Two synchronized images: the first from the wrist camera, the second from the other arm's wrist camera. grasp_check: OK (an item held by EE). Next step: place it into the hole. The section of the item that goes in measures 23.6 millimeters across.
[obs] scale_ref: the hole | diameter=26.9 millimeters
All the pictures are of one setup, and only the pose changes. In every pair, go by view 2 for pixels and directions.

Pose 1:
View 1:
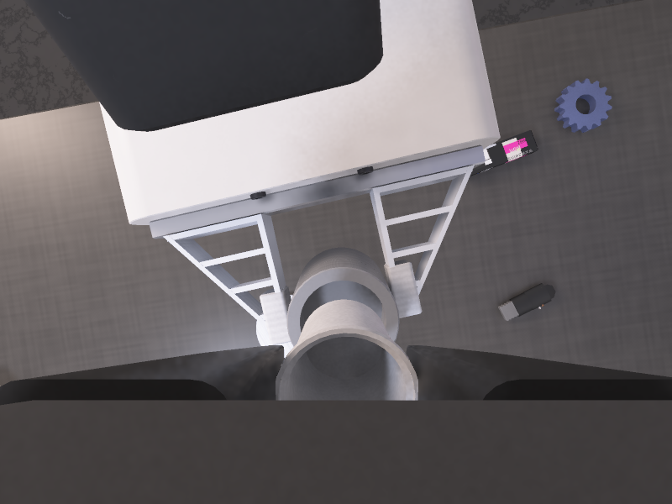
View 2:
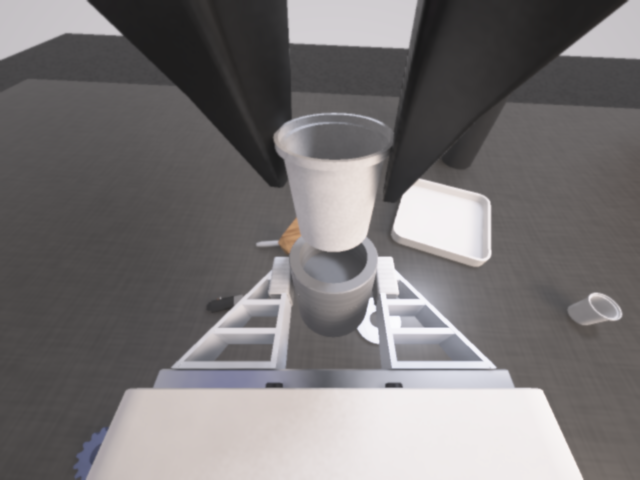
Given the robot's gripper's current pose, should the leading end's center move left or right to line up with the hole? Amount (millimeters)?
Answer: 0 mm
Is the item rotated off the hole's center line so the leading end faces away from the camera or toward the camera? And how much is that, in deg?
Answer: 0°
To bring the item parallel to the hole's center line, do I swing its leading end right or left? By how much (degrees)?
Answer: 0°
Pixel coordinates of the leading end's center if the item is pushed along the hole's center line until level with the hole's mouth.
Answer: [333, 254]

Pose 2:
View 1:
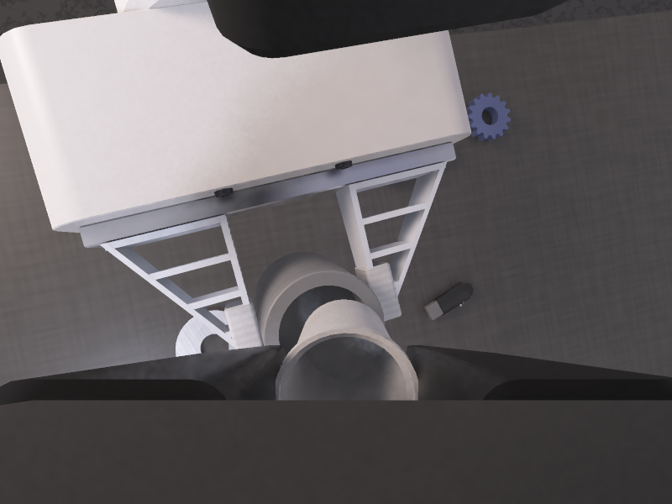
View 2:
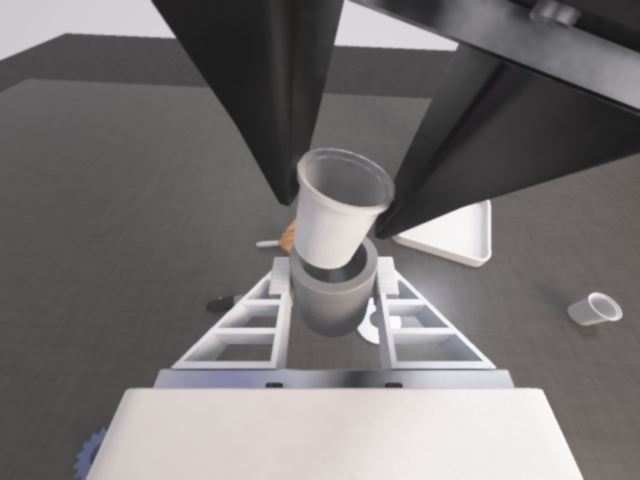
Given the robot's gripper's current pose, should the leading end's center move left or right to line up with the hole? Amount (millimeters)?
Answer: right, 4 mm
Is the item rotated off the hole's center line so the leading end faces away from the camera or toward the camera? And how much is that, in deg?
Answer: away, 2°
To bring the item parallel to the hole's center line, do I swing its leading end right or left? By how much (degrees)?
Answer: right, 14°
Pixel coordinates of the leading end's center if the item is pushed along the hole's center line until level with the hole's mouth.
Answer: [324, 249]

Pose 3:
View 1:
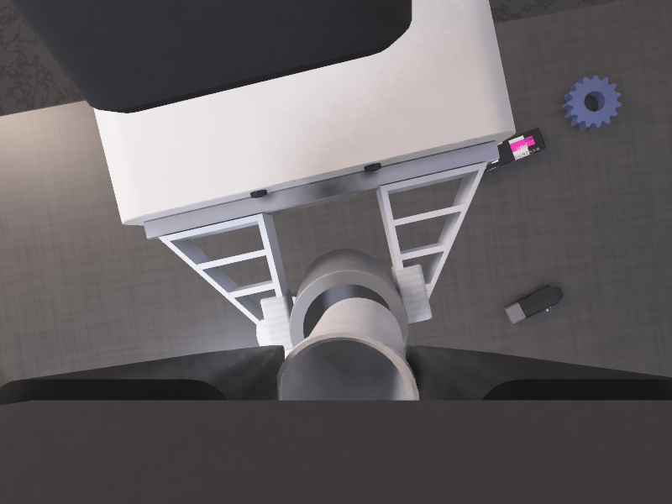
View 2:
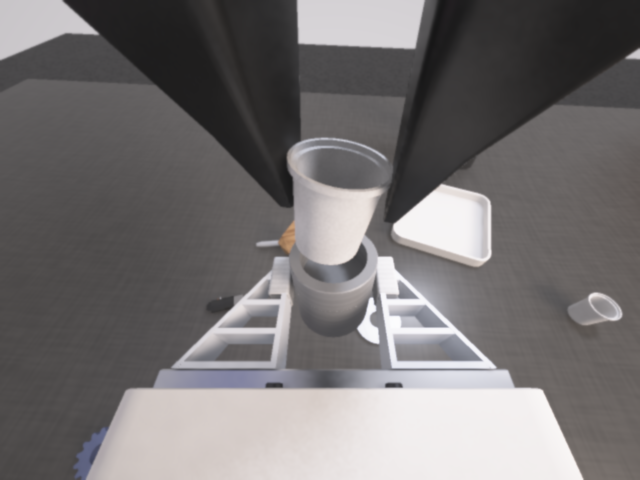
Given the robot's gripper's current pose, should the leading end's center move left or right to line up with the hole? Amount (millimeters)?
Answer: right, 2 mm
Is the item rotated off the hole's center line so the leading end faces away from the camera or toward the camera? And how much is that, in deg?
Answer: toward, 1°
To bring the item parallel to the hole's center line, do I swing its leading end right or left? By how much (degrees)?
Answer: right, 8°
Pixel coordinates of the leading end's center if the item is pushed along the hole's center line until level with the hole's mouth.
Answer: [327, 253]

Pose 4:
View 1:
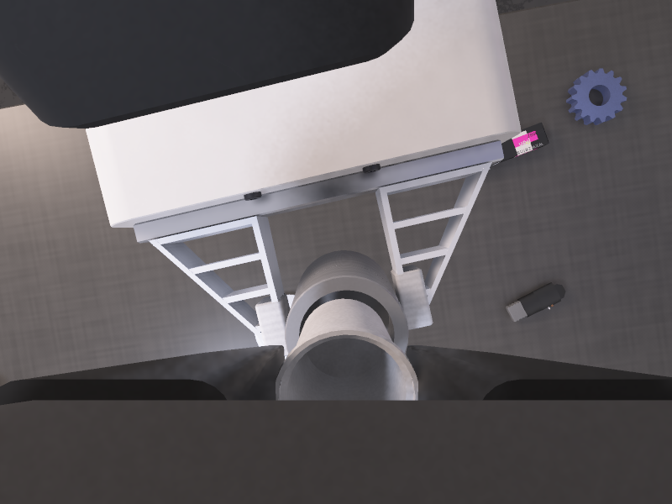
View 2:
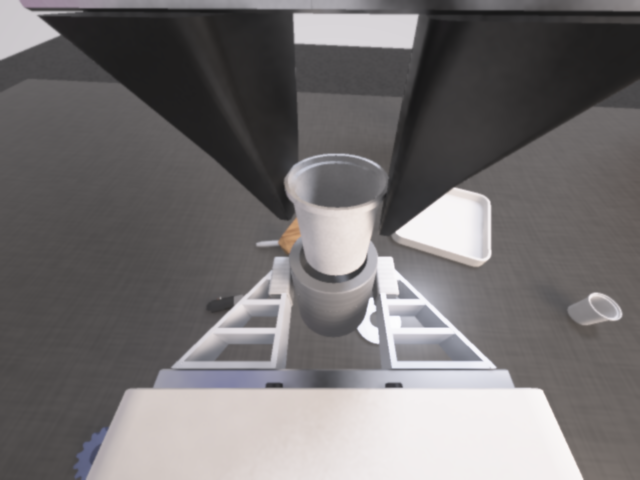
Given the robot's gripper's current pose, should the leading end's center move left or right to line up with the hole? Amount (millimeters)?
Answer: left, 1 mm
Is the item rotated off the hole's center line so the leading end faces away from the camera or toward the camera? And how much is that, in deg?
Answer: 0°
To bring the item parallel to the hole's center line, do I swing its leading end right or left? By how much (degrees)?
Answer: 0°
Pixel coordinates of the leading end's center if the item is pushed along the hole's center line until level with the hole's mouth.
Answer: [335, 255]

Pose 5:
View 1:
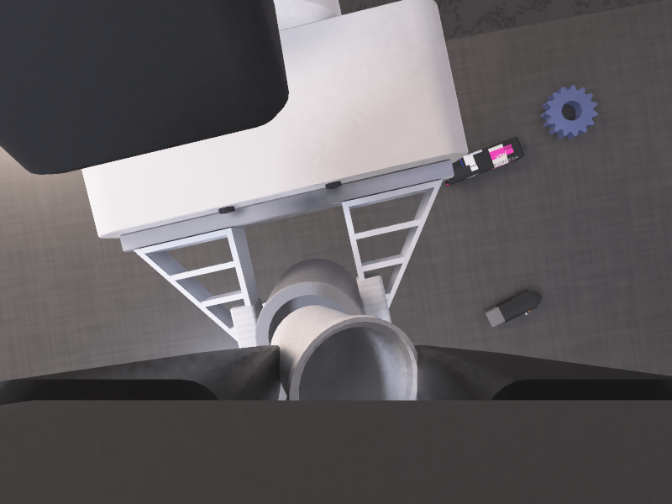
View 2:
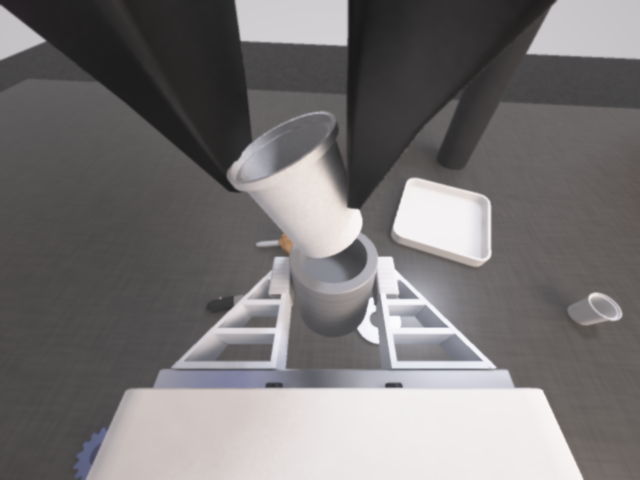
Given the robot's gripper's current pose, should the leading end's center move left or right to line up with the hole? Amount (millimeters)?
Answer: right, 2 mm
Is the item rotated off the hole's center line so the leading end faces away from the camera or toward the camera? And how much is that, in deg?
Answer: away, 1°
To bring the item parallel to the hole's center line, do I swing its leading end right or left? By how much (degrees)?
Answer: left, 22°
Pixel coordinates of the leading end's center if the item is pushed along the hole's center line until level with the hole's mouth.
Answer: [328, 259]

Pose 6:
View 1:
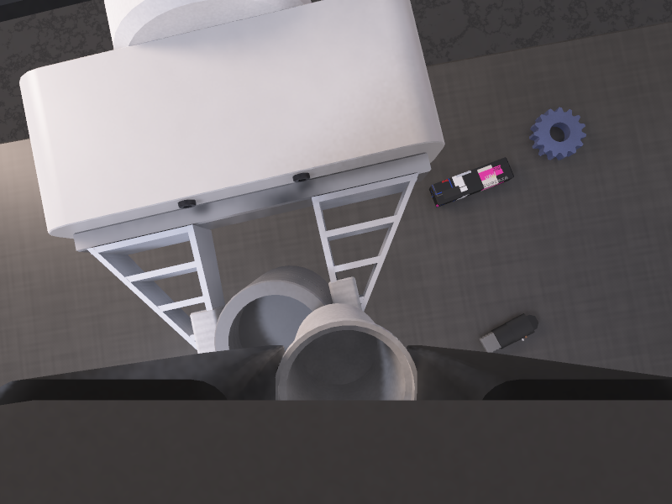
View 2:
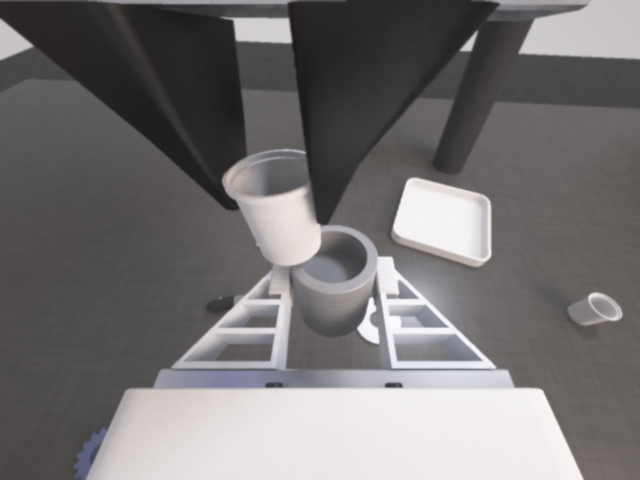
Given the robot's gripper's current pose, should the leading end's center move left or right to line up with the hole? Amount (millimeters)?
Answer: right, 16 mm
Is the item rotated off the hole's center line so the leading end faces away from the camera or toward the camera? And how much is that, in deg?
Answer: toward, 2°
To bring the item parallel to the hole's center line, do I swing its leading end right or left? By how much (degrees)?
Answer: left, 3°
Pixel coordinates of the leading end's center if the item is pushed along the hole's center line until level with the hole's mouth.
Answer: [292, 246]
